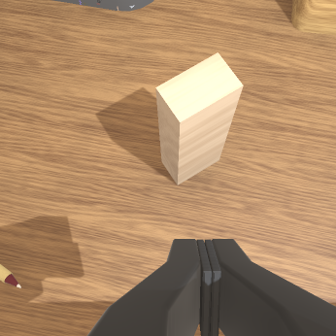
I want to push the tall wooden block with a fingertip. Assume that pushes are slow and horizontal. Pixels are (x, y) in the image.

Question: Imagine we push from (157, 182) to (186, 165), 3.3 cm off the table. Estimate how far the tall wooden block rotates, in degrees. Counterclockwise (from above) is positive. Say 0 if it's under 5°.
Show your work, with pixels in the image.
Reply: In the image, it goes mostly right.
The center of mass is at (193, 131). Projected to the push's height, it's at (192, 146).
The push's line passes below the center of mass.
Pushing right, below the center of mass, turns it counterclockwise.
Answer: 22
